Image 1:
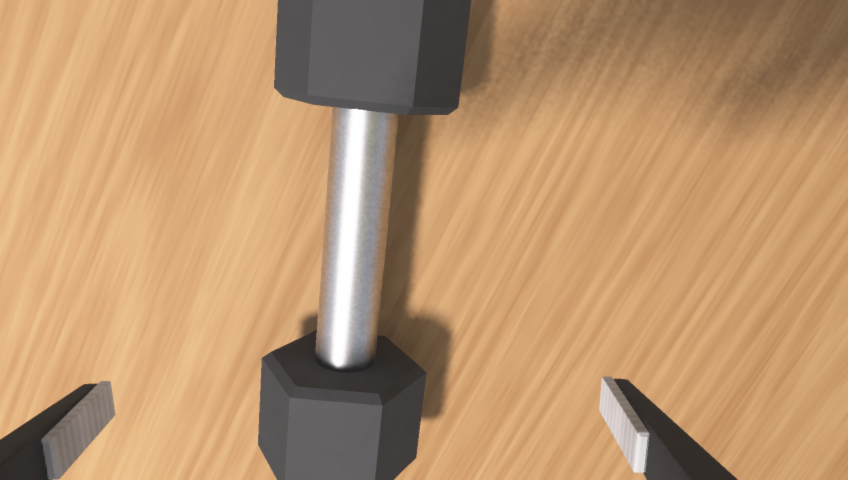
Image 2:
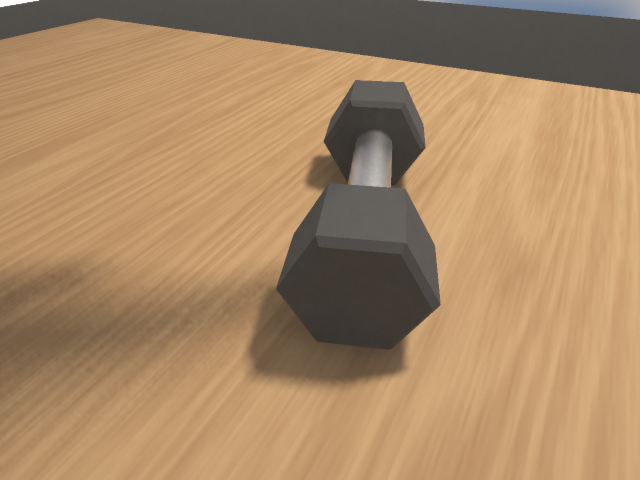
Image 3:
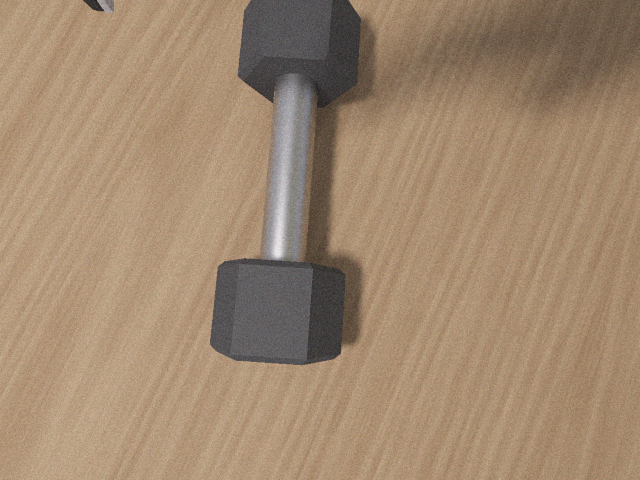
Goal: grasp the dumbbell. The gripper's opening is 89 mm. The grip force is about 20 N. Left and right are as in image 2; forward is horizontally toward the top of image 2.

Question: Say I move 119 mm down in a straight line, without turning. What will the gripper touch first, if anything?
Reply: Nothing
